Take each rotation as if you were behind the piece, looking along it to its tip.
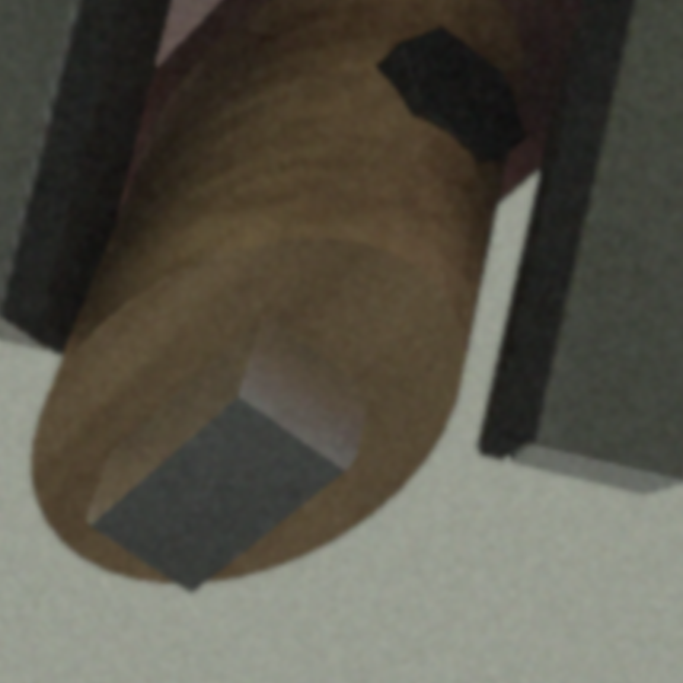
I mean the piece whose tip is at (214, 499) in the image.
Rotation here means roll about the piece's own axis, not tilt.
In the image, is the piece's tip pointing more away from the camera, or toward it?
Toward
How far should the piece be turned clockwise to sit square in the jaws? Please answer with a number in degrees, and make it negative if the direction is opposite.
29
